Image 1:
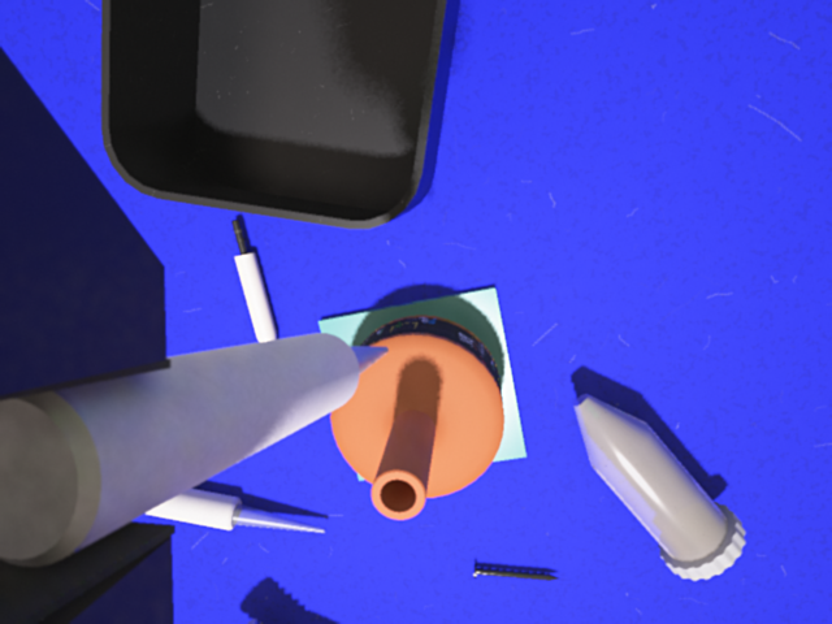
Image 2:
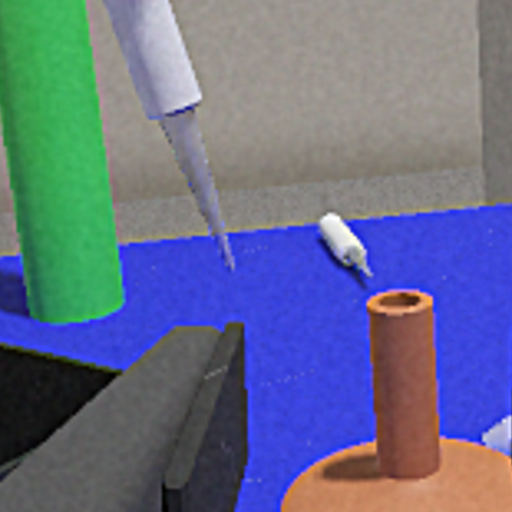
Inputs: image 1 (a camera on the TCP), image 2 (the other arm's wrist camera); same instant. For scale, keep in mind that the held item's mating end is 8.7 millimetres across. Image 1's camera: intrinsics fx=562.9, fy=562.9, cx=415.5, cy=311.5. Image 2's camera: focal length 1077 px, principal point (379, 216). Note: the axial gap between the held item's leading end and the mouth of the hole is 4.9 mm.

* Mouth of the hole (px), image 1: (398, 496)
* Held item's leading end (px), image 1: (385, 350)
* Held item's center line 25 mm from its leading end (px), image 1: (351, 361)
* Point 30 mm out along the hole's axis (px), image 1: (380, 571)
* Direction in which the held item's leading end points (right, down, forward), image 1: [0.22, -0.03, 0.98]
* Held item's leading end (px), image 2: (231, 269)
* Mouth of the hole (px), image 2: (399, 300)
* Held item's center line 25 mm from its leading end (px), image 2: (196, 171)
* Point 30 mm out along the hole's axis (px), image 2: (392, 170)
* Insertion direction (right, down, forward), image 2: [0.06, 0.97, 0.25]
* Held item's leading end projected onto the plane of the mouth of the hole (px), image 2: (233, 288)
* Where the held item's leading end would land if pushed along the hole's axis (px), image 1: (388, 344)
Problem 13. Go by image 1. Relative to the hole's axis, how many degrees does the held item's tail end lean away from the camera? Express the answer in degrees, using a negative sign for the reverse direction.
-9
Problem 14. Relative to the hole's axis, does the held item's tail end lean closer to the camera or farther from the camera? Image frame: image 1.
Closer
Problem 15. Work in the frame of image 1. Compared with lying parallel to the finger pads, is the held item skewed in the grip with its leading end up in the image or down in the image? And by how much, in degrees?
0°
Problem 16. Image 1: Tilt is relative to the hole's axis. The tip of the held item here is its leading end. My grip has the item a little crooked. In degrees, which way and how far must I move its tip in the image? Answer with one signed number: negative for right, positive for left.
10°
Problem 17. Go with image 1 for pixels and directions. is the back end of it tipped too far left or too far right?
left
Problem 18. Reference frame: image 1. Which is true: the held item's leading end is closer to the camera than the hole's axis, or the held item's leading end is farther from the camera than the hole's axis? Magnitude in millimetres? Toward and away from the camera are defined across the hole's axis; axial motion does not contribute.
39.9 mm closer
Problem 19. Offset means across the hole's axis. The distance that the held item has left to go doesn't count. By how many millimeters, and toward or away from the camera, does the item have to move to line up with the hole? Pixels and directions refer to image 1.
39.9 mm away from the camera.
